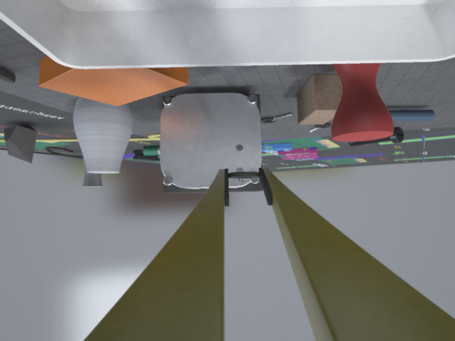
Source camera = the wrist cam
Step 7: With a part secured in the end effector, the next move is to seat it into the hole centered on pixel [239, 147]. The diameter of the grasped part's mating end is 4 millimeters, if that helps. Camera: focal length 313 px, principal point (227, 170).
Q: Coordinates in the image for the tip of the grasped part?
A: (241, 179)
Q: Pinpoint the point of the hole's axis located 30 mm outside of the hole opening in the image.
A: (241, 139)
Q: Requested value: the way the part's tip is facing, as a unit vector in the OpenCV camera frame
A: [0.01, 0.10, 1.00]
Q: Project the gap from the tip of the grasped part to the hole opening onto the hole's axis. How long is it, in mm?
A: Unclear when looking along the axis: roughly 1 to 23 mm. A look from the side would help.
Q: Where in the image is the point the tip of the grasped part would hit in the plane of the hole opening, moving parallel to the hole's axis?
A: (240, 180)
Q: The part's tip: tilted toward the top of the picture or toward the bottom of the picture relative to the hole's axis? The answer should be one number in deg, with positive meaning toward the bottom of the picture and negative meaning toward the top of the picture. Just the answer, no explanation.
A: 1
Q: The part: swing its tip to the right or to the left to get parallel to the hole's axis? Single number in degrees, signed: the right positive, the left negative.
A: 0
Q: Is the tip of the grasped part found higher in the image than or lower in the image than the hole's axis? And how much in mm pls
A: Lower, 23 mm
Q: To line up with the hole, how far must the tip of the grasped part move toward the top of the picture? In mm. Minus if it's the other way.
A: 23
